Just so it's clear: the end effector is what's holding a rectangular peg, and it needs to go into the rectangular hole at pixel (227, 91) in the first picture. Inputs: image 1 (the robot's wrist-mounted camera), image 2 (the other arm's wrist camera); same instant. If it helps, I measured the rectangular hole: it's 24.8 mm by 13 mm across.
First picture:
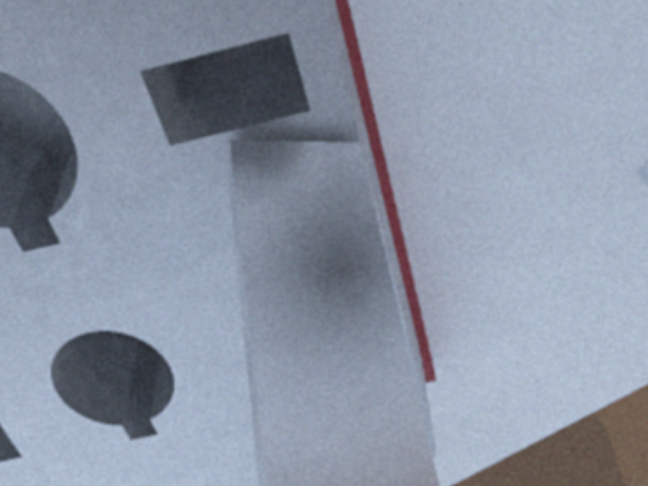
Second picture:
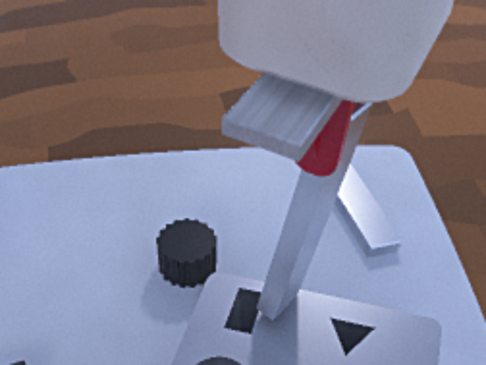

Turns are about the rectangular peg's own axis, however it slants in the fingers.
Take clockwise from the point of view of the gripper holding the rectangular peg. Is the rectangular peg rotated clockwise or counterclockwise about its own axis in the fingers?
clockwise
